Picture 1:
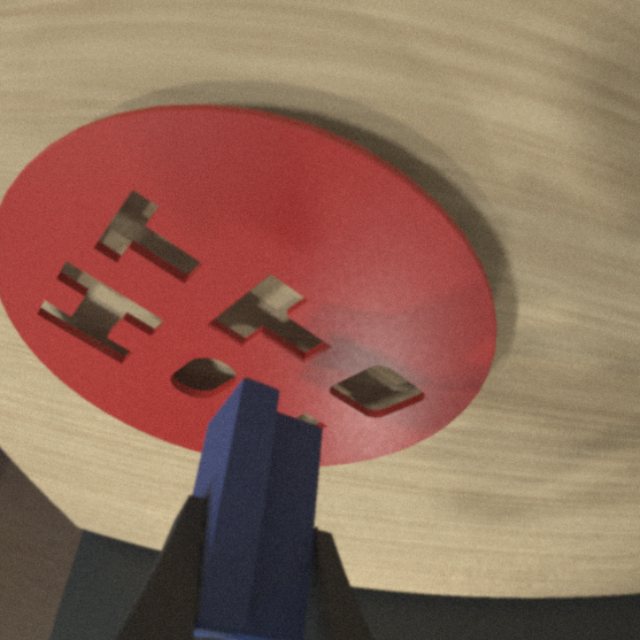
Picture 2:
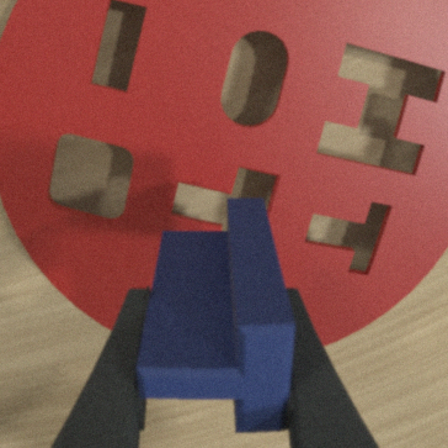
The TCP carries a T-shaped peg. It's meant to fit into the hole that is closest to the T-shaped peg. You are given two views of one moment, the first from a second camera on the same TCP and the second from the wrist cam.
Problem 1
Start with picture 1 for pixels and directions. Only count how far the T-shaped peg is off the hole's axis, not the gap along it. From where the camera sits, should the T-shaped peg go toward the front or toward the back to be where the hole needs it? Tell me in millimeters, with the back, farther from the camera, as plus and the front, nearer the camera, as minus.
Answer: -1.9 mm
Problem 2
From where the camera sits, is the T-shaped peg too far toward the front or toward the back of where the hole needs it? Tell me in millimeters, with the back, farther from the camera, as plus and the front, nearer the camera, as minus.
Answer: +1.9 mm
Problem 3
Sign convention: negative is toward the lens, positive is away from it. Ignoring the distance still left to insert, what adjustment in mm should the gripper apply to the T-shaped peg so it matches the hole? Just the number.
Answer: -1.9
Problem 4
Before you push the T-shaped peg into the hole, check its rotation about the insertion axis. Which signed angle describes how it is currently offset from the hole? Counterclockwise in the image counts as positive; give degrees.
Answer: +14.1°
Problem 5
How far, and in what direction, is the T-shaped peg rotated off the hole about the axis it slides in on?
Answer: 14.1 degrees counterclockwise
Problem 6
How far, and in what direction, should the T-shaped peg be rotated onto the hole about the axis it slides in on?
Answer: 14.1 degrees clockwise
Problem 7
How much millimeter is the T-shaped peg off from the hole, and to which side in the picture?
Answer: 2.9 mm to the right
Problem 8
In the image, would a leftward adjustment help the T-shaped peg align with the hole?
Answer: Yes
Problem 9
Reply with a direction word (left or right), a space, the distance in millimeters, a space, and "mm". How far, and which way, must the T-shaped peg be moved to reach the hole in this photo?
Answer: left 2.9 mm
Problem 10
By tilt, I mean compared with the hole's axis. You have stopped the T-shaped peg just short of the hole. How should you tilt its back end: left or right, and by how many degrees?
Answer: Left, 2.5°
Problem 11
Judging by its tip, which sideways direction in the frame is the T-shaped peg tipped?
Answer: Left
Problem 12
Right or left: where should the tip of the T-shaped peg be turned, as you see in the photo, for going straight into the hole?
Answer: right
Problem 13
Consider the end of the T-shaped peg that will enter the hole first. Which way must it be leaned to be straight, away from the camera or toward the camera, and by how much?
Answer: Toward the camera, 2.6°
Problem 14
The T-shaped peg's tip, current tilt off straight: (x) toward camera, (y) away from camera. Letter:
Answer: y
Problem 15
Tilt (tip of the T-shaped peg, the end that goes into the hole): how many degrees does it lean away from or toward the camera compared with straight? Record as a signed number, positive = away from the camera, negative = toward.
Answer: 2.6°
